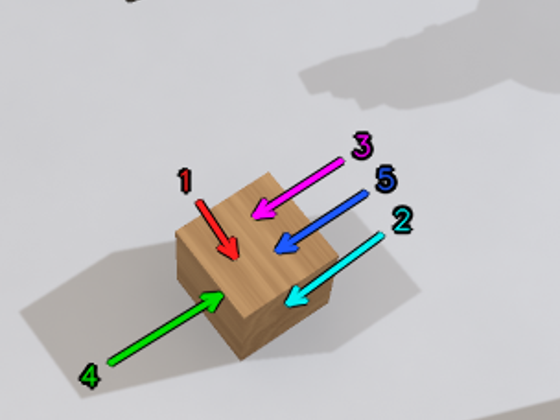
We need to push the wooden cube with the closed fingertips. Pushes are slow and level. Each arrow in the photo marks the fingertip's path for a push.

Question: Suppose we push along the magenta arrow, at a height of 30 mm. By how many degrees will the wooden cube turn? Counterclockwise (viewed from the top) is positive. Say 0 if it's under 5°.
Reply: 35
